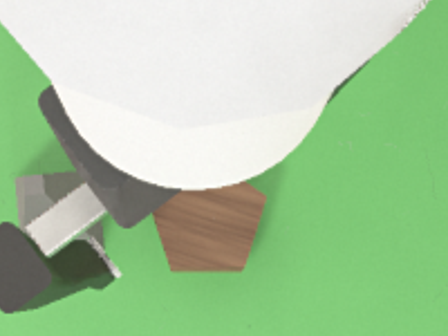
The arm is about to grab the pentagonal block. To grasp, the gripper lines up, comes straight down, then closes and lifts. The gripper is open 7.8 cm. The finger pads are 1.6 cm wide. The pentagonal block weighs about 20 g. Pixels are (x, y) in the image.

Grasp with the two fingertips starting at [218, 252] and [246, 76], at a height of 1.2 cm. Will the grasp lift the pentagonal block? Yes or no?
No
